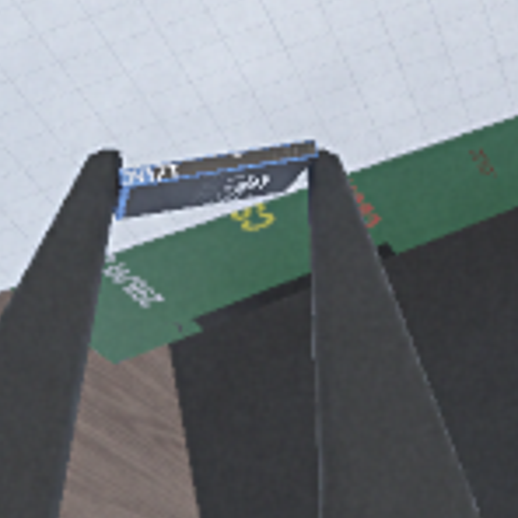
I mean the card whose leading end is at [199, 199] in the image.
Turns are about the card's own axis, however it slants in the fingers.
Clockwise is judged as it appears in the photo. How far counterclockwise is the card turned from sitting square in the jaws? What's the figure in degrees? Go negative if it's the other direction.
10
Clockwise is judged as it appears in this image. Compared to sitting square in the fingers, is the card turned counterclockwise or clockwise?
Counterclockwise
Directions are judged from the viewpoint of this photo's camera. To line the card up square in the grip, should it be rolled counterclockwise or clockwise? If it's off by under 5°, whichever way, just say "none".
Clockwise
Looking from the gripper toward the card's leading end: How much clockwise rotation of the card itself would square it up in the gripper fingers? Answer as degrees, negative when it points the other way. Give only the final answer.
10
